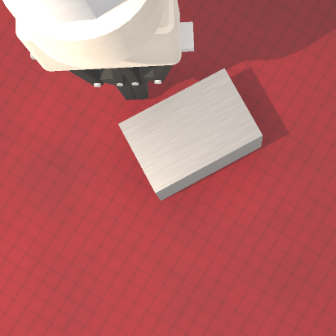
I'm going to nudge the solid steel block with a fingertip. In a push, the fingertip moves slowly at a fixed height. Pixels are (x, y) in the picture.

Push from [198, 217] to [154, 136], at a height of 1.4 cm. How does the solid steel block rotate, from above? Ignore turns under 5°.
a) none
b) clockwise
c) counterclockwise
b
